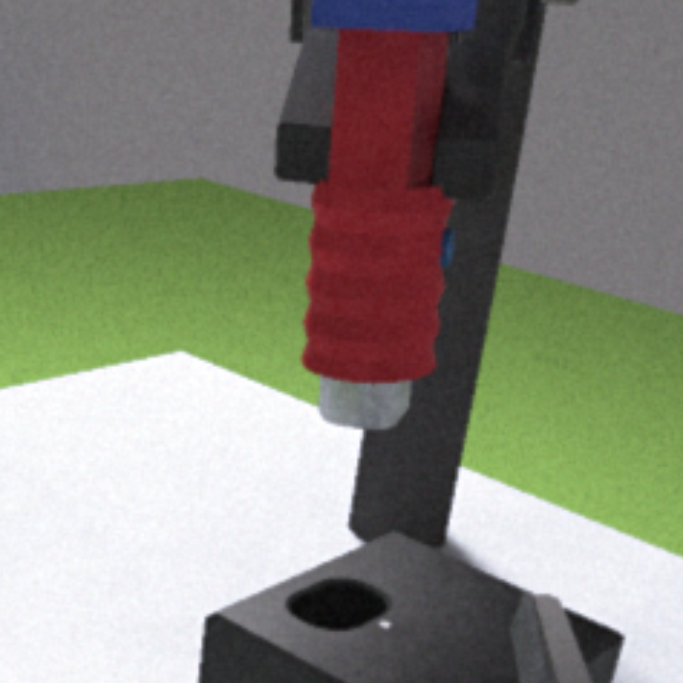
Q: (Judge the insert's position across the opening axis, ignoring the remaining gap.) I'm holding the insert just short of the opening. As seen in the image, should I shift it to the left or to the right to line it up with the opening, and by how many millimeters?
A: To the right, 1 mm
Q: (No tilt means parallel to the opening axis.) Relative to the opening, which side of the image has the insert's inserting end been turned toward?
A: Right
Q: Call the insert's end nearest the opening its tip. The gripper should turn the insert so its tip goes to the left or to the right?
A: So the tip goes to the left.
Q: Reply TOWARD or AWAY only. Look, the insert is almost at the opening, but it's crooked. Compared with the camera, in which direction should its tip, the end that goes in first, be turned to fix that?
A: AWAY
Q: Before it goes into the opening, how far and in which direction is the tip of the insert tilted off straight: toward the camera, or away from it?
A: 2° toward the camera
